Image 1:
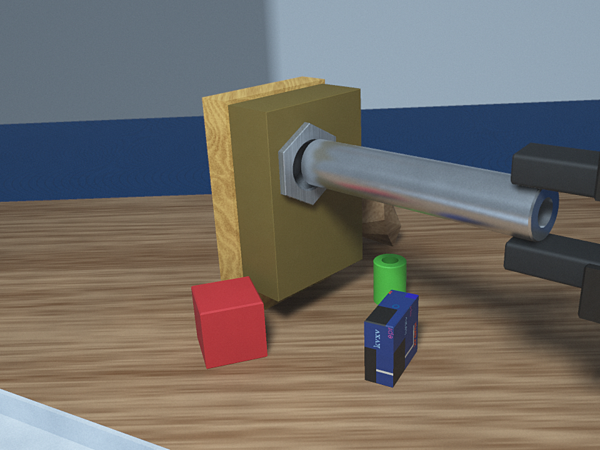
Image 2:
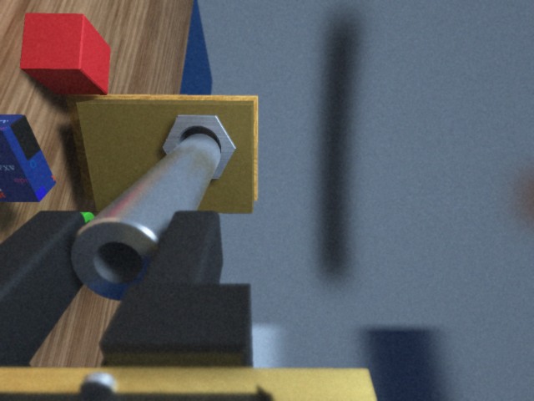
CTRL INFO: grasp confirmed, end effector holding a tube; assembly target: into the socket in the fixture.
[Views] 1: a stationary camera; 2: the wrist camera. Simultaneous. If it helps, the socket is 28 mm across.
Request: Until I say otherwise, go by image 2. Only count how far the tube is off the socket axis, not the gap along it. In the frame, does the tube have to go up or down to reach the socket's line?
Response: It has to go up in the frame.

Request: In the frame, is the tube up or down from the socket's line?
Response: It's down from the line in the frame.

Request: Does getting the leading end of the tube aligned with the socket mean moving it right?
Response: no

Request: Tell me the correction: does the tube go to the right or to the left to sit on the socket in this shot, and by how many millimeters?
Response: To the left, 1.2 millimeters

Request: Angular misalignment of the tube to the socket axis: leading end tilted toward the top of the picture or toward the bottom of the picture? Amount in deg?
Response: 0 degrees

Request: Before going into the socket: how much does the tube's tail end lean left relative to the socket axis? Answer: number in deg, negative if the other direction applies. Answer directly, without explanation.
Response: -1
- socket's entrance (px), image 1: (311,165)
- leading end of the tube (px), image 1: (317,162)
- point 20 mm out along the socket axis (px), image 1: (337,171)
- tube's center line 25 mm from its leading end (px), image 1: (350,169)
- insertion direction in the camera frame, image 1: [-0.70, -0.24, 0.67]
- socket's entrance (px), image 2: (198,148)
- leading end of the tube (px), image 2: (200,153)
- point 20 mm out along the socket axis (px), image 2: (192,155)
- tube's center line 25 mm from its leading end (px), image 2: (193,163)
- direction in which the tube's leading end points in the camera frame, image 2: [-0.02, -0.35, 0.94]
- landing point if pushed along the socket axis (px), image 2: (200,153)
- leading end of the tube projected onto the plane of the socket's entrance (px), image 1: (315,161)
